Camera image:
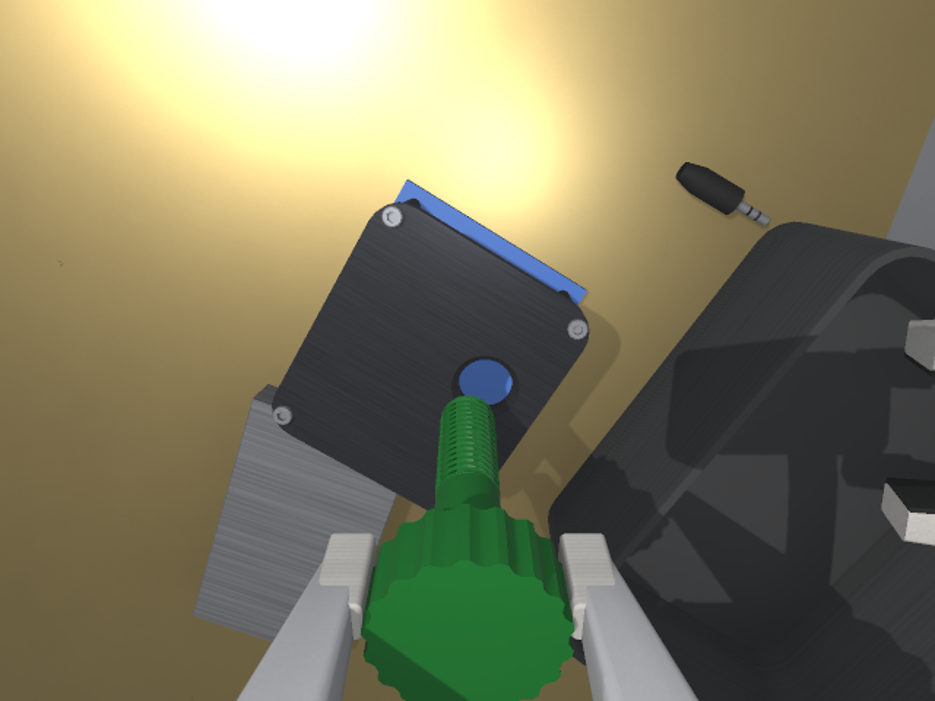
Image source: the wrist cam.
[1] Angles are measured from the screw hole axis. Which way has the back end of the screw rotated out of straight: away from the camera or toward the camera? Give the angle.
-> Away from the camera, 6.6°
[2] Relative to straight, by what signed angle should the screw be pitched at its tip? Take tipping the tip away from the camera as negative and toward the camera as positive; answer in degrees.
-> -6.6°
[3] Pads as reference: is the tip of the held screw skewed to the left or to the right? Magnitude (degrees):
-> 0.0 degrees
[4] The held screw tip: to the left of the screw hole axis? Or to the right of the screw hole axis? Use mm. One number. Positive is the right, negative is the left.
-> -4.5
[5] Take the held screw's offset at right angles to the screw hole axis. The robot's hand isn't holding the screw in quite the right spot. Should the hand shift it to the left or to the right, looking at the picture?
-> It should shift it to the right.
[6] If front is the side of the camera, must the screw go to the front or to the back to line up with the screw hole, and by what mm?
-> To the front, 5.1 mm.
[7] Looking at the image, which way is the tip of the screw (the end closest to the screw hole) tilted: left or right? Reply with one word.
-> left
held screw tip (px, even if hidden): (467, 417)
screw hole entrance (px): (485, 387)
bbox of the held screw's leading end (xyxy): [443, 396, 491, 438]
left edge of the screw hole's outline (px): (457, 385)
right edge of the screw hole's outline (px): (512, 390)
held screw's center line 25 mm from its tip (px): (467, 466)
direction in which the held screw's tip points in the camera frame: [0.00, -0.41, 0.91]
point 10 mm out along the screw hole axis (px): (484, 399)
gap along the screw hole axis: 12.8 mm
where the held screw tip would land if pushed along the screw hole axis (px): (469, 401)
